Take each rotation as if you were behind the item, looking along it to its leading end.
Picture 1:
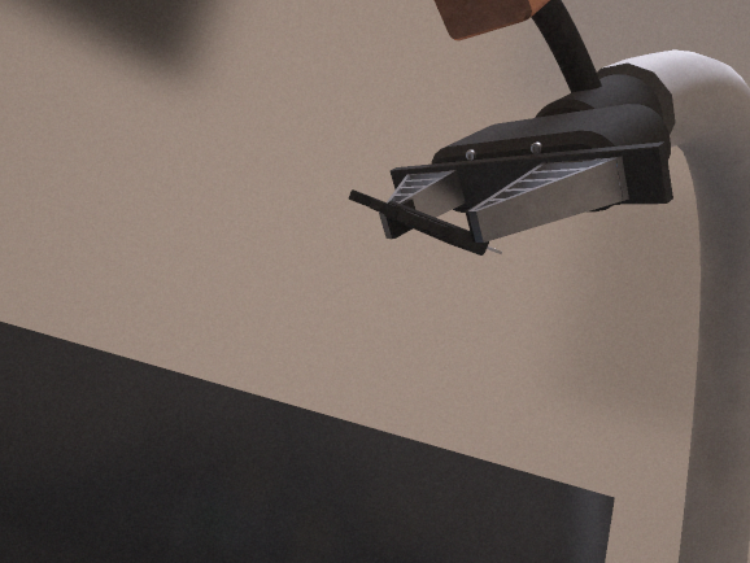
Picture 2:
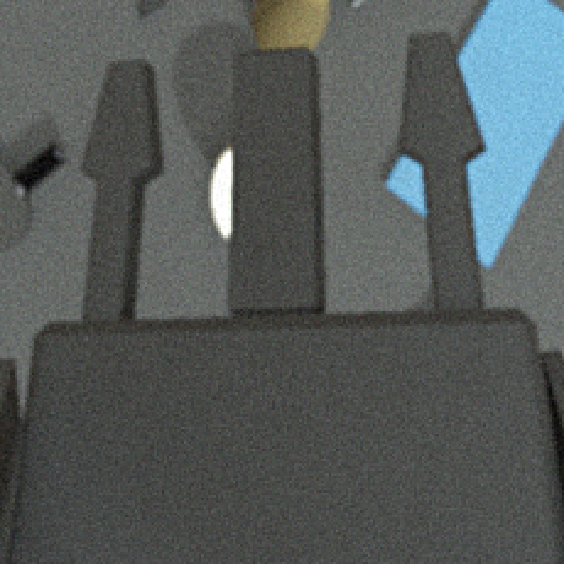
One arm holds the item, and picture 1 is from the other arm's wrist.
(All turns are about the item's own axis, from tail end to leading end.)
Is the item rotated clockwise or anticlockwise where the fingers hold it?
anticlockwise
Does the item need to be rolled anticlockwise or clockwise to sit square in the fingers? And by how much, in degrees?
15° clockwise
